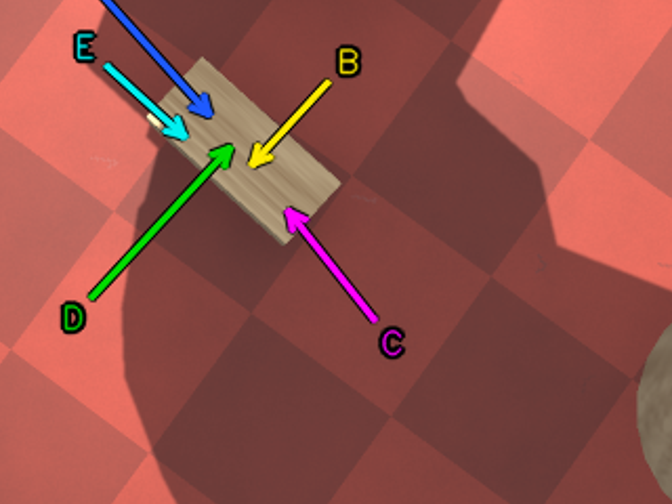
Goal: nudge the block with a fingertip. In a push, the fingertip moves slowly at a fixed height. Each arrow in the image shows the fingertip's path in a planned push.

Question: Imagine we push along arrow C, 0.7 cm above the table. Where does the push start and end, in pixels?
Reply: From [374, 319] to [288, 211]

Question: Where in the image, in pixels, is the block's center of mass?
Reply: [243, 152]

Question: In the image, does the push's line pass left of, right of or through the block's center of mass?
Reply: Through it

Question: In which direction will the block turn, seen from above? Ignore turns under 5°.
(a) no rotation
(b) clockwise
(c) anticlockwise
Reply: a
